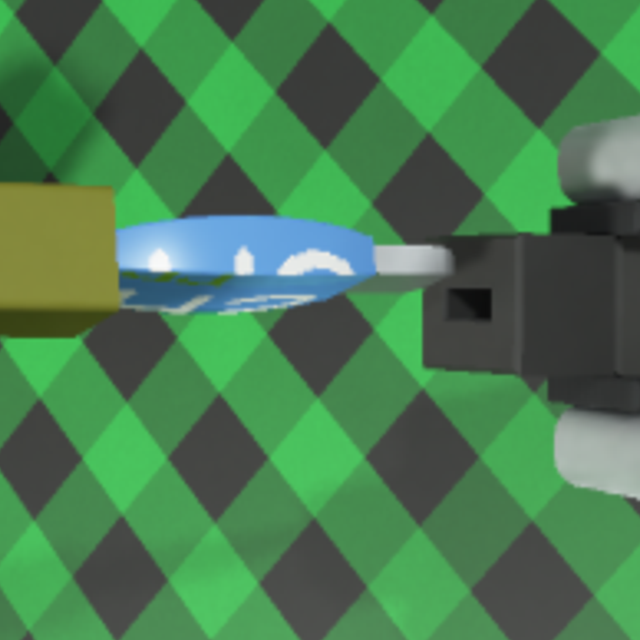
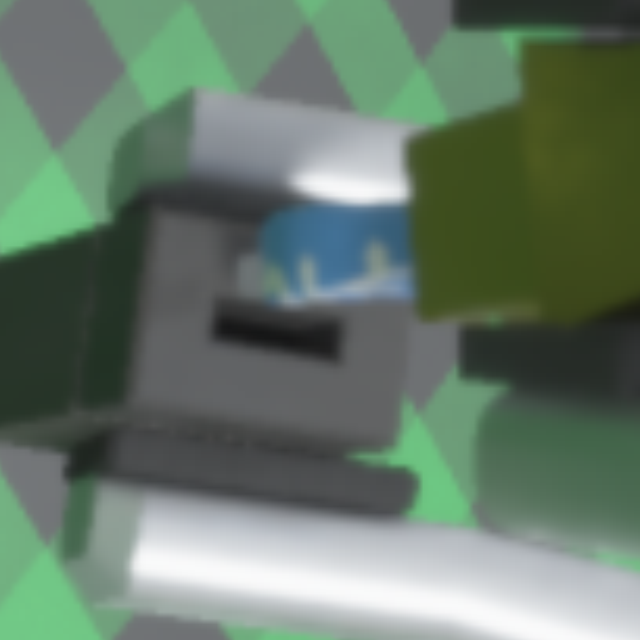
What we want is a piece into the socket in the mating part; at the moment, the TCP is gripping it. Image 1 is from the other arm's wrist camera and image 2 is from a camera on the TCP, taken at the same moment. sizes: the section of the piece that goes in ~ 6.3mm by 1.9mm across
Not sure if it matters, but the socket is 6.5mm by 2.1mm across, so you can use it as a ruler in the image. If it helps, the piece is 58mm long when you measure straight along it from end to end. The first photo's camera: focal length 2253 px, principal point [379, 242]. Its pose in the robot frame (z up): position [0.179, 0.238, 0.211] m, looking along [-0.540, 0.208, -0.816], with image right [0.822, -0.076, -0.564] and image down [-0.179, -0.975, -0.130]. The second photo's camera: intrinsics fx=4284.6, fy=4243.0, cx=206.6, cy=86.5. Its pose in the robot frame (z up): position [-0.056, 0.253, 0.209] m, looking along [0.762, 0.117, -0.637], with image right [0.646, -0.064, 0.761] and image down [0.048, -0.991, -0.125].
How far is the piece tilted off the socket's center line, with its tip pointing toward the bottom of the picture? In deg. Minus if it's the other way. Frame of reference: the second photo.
0
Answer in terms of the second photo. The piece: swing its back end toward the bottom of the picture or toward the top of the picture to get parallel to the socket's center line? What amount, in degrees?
0°
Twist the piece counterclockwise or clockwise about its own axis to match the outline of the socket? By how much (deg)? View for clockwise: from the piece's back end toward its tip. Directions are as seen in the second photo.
clockwise, 12°
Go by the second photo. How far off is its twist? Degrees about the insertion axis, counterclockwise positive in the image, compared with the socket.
+12
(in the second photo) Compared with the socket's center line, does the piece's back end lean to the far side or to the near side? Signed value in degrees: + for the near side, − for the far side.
0
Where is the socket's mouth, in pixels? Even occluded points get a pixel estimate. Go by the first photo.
[466, 303]
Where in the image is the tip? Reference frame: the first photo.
[436, 270]
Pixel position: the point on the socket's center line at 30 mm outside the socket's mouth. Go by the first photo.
[44, 297]
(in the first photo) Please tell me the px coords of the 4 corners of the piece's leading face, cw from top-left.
[418, 268], [452, 251], [454, 273], [420, 289]
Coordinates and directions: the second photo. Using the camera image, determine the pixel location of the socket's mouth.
[278, 328]
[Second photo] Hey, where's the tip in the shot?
[293, 278]
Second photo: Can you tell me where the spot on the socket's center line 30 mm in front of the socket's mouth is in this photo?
[547, 270]
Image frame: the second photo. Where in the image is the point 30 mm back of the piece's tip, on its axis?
[567, 210]
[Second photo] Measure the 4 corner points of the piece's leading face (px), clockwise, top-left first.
[241, 264], [342, 259], [344, 291], [243, 296]
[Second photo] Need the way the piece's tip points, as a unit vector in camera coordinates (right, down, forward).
[-0.35, 0.13, 0.93]
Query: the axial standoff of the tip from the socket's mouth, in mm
2.2 mm
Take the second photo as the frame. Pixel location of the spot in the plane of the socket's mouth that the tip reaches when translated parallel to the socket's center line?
[276, 282]
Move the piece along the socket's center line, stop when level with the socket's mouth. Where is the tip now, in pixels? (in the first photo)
[464, 271]
